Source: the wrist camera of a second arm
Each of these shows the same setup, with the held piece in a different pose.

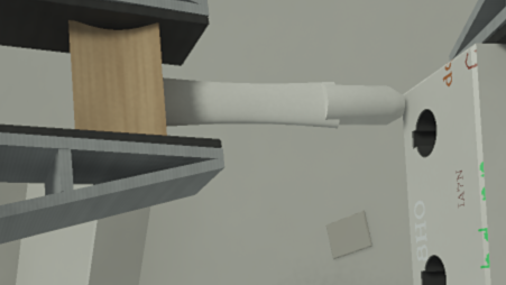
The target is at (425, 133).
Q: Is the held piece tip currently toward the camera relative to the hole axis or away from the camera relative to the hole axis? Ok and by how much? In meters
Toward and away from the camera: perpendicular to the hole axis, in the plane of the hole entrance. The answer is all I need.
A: away, 0.010 m
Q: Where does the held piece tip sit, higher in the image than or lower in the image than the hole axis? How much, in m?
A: higher, 0.005 m
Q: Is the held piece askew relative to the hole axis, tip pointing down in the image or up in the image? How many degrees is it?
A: down, 1°
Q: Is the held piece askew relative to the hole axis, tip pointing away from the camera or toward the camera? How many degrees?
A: 0°
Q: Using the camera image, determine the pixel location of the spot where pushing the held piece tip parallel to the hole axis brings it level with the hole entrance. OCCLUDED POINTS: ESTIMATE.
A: (404, 106)

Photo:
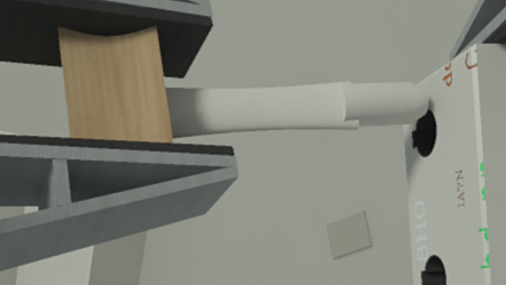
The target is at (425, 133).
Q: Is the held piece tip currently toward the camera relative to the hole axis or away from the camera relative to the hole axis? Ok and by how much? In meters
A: toward, 0.002 m
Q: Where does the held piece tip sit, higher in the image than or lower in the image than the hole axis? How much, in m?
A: higher, 0.006 m
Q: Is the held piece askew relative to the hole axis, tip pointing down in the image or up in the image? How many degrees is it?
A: up, 2°
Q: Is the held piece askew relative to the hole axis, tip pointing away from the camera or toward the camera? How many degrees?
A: away, 1°
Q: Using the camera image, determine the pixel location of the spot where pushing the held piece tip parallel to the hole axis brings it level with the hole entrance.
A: (432, 102)

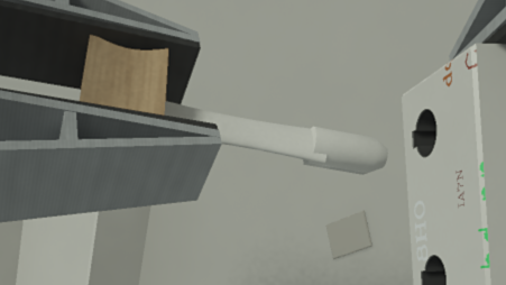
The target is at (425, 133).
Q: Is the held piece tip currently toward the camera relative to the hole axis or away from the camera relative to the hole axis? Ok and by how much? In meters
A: away, 0.019 m
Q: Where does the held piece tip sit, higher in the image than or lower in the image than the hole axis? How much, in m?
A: lower, 0.005 m
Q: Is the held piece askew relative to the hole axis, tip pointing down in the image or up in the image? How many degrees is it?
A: down, 10°
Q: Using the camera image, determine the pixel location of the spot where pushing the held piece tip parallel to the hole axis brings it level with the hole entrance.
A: (385, 157)
